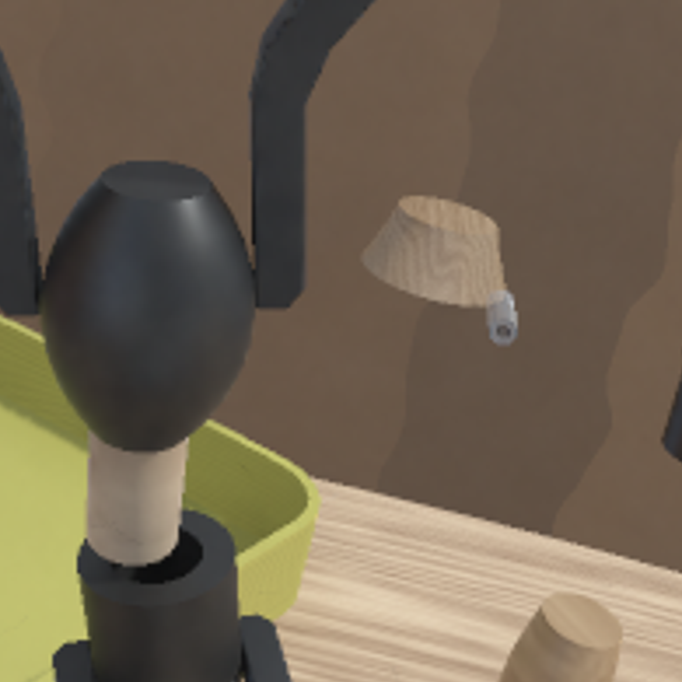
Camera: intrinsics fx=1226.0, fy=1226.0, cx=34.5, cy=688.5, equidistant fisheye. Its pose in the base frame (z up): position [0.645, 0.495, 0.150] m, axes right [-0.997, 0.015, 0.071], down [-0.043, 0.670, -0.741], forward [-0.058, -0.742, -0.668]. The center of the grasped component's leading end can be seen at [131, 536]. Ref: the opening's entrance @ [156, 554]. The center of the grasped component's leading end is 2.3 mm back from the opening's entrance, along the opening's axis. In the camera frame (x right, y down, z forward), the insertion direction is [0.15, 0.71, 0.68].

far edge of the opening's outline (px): [152, 526]
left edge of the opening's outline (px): [109, 559]
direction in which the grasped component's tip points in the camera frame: [-0.01, 0.70, 0.72]
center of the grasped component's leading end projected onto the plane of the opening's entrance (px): [133, 555]
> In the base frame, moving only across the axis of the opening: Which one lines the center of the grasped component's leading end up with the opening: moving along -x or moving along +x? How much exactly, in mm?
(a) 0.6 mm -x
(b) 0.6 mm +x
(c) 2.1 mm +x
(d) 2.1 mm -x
d
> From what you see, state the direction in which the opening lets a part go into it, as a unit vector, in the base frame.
[-0.22, -0.03, -0.98]
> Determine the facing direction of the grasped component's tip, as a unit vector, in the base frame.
[-0.06, -0.06, -1.00]
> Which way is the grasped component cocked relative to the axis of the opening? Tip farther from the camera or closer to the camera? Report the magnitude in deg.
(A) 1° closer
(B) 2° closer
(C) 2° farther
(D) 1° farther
C
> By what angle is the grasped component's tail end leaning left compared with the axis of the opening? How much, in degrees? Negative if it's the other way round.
-9
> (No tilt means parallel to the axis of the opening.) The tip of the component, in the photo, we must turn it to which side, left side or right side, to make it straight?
right
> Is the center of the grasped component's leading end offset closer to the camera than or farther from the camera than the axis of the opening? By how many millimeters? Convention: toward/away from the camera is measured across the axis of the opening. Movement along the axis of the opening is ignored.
0.2 mm farther
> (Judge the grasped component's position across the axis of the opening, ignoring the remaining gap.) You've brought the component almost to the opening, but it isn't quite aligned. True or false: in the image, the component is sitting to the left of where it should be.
True
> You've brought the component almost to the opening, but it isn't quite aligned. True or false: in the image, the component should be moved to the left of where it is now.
False
